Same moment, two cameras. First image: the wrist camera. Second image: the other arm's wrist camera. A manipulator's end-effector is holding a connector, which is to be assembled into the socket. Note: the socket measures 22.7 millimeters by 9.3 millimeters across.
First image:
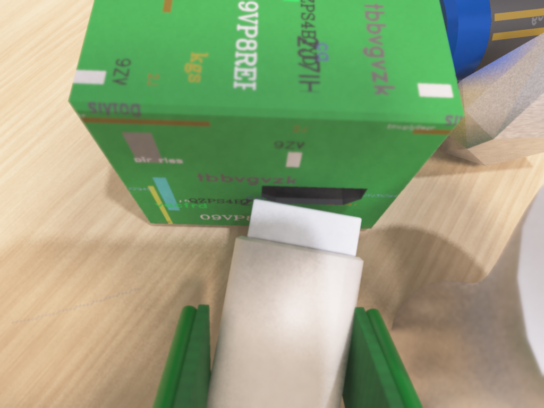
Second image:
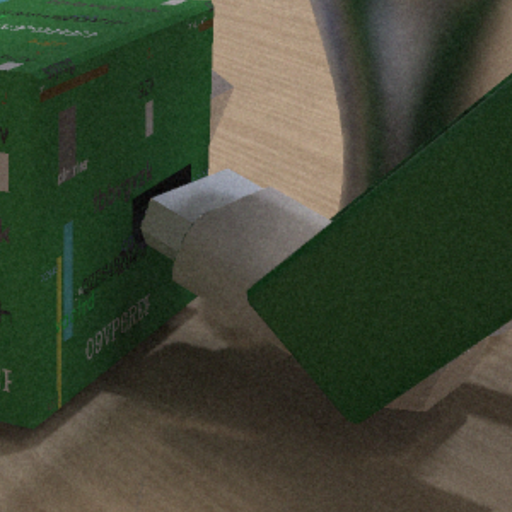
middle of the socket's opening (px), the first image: (312, 196)
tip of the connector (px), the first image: (305, 209)
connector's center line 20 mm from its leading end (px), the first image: (289, 301)
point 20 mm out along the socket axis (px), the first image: (315, 285)
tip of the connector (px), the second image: (180, 206)
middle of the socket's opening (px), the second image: (162, 208)
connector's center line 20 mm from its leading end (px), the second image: (285, 269)
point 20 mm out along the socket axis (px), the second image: (282, 226)
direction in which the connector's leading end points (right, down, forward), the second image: [-0.74, -0.50, 0.46]
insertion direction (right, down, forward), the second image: [-0.87, -0.16, 0.47]
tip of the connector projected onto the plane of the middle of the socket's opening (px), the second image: (158, 203)
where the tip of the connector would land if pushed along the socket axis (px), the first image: (305, 193)

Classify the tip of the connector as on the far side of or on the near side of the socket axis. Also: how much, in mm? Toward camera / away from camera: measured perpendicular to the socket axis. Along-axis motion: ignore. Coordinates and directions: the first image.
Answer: 2 mm to the near side

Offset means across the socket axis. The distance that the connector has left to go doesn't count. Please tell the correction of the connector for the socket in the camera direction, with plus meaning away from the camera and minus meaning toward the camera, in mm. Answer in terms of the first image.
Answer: +2 mm

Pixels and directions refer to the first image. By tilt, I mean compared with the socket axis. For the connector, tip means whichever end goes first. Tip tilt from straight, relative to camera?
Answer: 18° toward the camera.

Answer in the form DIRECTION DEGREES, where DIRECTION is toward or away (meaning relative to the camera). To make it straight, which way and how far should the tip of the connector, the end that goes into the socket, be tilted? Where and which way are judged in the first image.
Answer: away 18

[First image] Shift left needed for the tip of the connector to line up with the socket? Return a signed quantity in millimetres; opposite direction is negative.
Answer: -1

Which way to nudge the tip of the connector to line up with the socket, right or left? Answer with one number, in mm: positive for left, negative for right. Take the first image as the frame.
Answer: -1
